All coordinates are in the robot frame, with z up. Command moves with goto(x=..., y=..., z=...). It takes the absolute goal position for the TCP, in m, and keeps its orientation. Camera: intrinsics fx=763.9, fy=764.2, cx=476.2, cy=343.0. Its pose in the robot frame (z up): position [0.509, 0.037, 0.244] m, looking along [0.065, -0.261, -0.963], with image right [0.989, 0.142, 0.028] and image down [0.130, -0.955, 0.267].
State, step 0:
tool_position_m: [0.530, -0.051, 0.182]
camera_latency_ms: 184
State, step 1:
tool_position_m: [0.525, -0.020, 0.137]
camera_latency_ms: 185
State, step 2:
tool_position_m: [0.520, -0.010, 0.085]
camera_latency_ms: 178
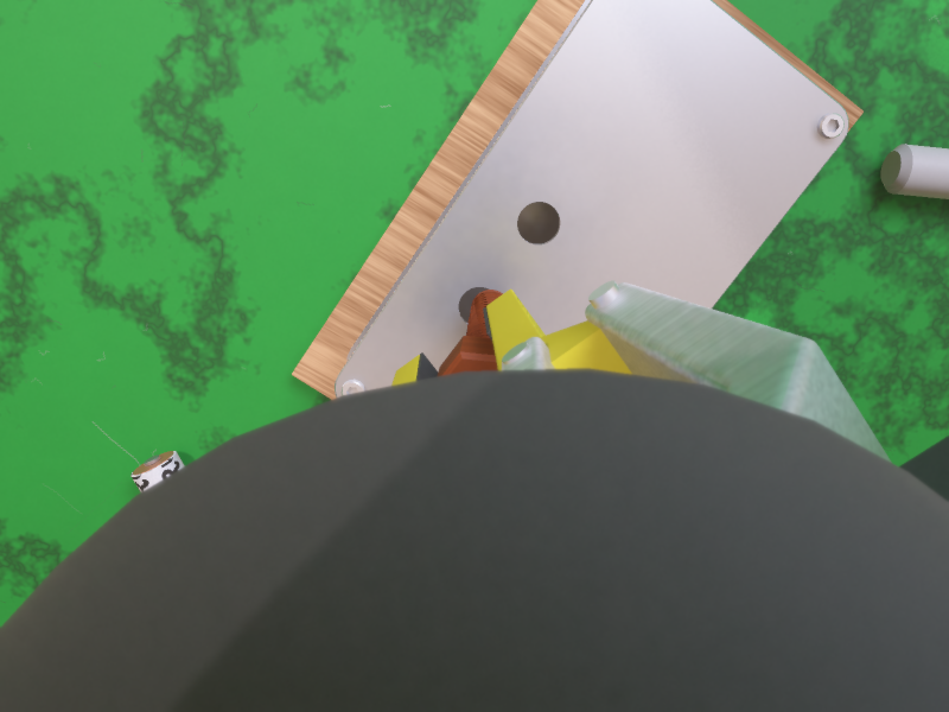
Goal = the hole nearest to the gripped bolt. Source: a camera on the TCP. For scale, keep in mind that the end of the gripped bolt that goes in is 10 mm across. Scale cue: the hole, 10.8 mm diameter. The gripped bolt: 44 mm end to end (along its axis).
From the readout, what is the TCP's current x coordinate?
0.520
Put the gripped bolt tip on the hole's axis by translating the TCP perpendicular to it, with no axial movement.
goto(x=0.517, y=-0.011, z=0.085)
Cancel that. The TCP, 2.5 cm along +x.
goto(x=0.545, y=-0.010, z=0.085)
